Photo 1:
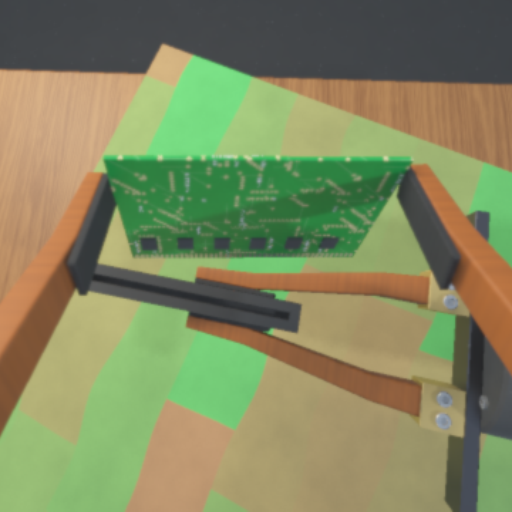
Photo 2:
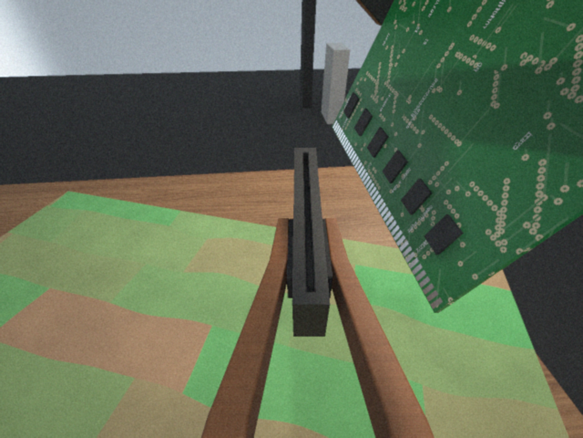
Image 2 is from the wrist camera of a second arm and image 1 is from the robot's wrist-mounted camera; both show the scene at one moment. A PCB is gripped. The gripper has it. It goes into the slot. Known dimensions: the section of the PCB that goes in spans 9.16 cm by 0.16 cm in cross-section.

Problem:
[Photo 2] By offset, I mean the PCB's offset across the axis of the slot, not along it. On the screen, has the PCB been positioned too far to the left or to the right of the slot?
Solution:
It has been positioned too far to the right.
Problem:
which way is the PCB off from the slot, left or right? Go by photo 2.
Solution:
right
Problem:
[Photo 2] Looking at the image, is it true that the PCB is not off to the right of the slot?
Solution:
No
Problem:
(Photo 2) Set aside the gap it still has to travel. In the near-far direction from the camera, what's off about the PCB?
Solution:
It's too near the camera.
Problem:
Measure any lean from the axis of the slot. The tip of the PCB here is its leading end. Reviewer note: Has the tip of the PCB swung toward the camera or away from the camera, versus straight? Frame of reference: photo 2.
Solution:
The tip has swung 5° toward the camera.
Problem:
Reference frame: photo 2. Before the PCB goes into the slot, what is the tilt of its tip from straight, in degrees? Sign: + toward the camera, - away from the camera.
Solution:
+5°
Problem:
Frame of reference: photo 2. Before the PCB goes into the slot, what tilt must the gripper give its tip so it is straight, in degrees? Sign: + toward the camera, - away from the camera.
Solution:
-5°
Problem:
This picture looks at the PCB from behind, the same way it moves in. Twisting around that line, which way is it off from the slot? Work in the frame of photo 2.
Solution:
Counterclockwise.
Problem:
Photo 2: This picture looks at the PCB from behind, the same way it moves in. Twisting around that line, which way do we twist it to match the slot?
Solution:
Clockwise.
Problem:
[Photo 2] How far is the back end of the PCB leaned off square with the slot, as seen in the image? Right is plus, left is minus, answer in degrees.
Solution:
21°
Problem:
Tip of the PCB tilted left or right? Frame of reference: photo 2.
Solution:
Left
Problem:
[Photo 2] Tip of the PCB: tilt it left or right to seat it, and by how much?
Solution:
Right by 21°
